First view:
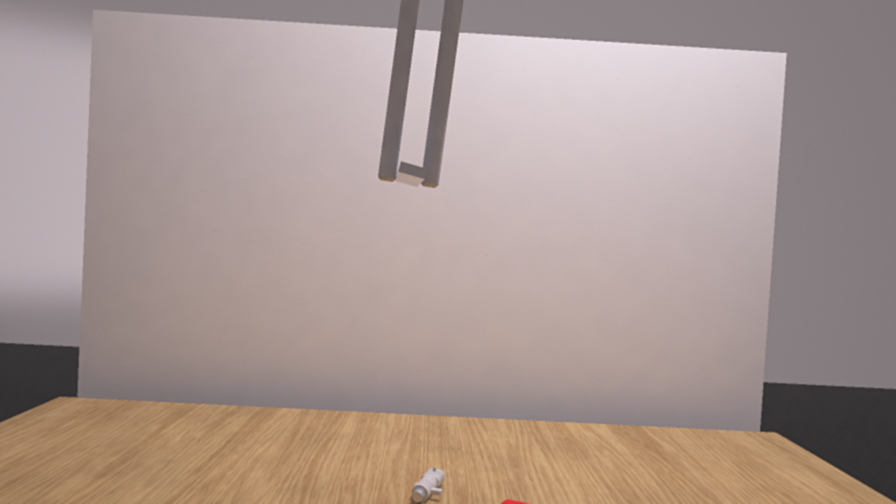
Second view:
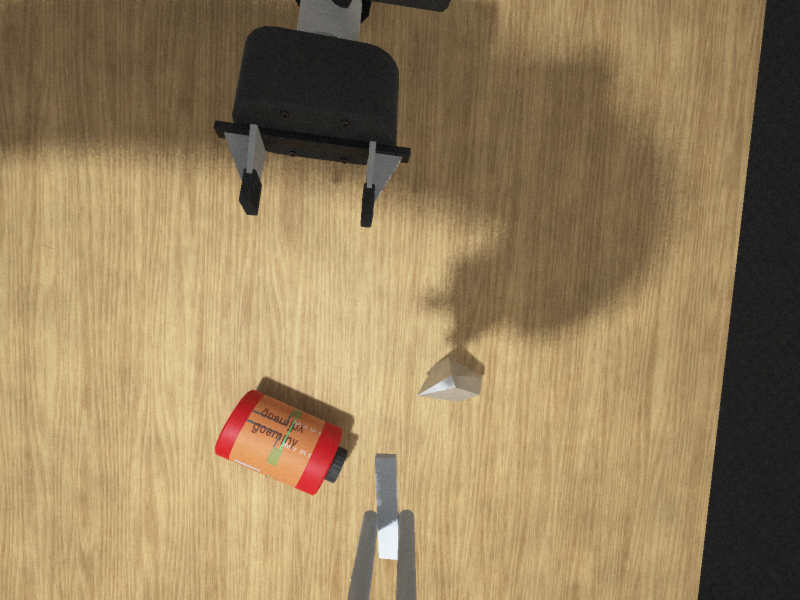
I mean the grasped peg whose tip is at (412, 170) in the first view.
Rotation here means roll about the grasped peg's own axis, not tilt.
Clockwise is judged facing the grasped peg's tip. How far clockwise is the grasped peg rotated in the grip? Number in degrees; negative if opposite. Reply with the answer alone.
8
